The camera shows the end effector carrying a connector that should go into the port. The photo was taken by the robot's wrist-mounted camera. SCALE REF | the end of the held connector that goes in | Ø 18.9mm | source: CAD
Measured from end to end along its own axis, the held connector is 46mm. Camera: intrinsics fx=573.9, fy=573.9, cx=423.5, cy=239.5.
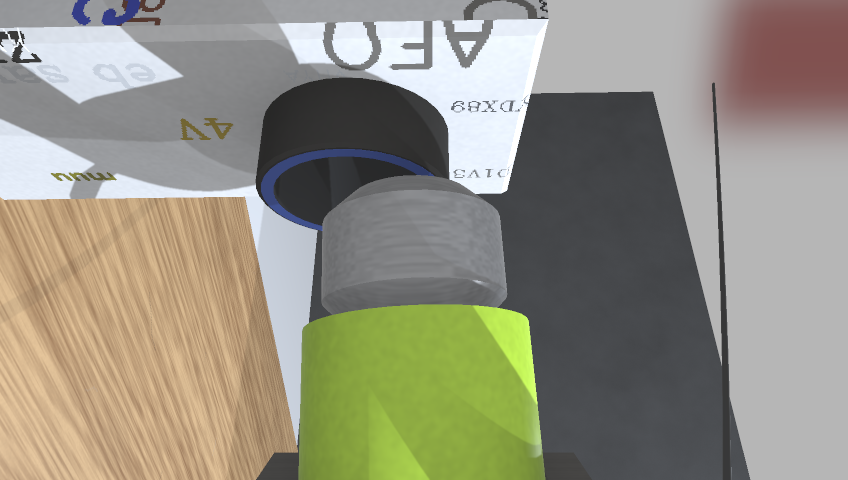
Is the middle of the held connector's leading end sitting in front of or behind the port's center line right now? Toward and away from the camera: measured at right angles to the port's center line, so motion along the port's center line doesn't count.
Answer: in front

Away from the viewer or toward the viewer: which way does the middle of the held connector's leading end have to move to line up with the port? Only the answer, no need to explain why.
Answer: away

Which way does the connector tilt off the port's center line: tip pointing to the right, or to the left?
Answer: left

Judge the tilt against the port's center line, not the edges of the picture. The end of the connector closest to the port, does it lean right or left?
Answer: It leans left.

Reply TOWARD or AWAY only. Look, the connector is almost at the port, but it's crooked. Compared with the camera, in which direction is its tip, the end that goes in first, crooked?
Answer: TOWARD

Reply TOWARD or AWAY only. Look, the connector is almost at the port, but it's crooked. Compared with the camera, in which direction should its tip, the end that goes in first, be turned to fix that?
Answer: AWAY
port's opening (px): (354, 197)
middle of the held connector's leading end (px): (410, 201)
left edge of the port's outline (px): (274, 195)
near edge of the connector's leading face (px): (414, 175)
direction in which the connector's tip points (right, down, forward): [-0.05, -0.94, 0.33]
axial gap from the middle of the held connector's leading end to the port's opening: 3.9 mm
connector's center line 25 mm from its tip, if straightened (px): (409, 444)
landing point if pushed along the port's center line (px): (410, 170)
